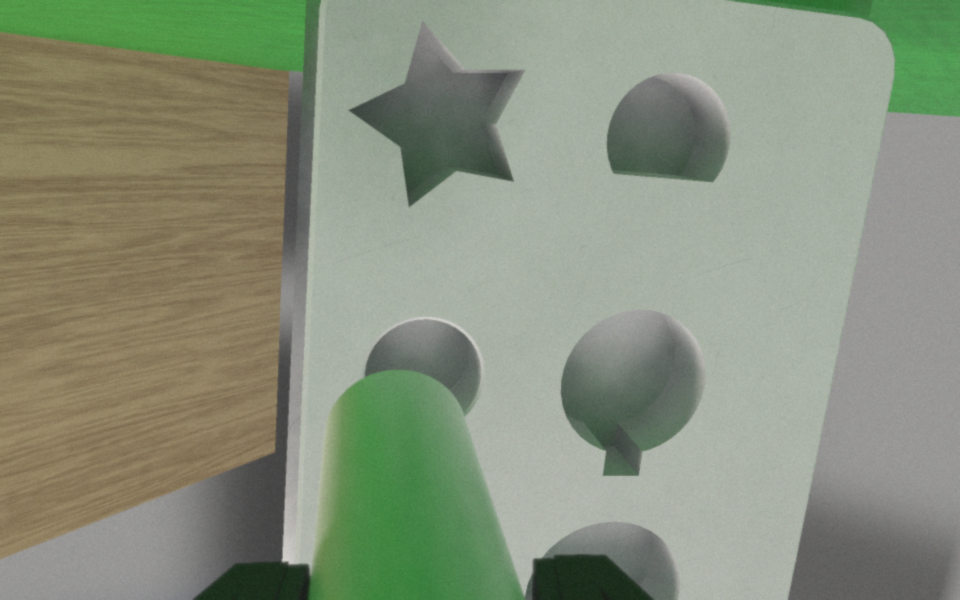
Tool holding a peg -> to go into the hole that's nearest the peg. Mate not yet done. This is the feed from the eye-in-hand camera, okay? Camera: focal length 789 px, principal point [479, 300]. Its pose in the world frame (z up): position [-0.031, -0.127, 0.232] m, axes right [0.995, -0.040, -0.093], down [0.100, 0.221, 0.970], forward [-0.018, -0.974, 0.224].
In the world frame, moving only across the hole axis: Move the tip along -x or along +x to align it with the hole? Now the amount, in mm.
7.1 mm +x

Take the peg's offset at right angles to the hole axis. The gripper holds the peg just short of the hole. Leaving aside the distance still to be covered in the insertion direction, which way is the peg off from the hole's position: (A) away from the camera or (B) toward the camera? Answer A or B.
B

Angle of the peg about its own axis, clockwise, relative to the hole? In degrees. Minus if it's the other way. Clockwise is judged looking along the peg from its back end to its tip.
-6

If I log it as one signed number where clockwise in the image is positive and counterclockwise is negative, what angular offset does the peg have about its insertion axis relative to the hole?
-6°

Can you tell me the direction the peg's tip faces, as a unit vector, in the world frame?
[-0.19, -0.98, -0.02]

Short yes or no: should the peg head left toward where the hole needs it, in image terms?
No

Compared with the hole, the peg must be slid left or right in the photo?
Right

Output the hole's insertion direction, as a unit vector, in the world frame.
[-0.21, -0.98, 0.00]

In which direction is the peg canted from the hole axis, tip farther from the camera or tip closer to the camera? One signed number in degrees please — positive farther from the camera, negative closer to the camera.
-1

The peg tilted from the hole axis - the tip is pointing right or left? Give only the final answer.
Right

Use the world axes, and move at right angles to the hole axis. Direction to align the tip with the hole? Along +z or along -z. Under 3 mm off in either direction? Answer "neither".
neither
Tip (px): [396, 436]
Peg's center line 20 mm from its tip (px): [405, 512]
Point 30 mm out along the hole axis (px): [446, 447]
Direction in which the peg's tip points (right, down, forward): [-0.15, -0.25, 0.96]
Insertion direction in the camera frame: [-0.17, -0.24, 0.96]
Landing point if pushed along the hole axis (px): [383, 362]
